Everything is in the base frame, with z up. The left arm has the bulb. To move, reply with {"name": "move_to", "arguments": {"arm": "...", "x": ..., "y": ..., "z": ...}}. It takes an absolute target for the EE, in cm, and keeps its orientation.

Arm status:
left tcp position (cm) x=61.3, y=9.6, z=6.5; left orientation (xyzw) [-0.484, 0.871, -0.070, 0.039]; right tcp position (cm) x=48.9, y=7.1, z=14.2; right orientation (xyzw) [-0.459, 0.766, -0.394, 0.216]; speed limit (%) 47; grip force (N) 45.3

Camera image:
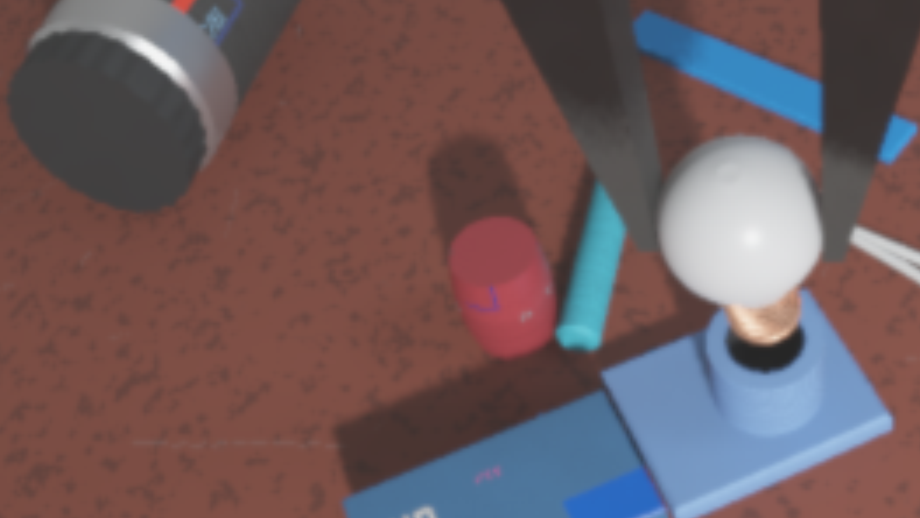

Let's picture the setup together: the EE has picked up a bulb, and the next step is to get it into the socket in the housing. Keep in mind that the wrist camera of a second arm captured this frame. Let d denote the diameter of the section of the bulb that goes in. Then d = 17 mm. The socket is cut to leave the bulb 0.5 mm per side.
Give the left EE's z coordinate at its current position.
6.5 cm

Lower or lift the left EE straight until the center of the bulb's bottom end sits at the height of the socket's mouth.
{"name": "move_to", "arguments": {"arm": "left", "x": 61.3, "y": 9.6, "z": 5.6}}

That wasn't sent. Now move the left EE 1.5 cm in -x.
{"name": "move_to", "arguments": {"arm": "left", "x": 59.8, "y": 9.6, "z": 6.5}}
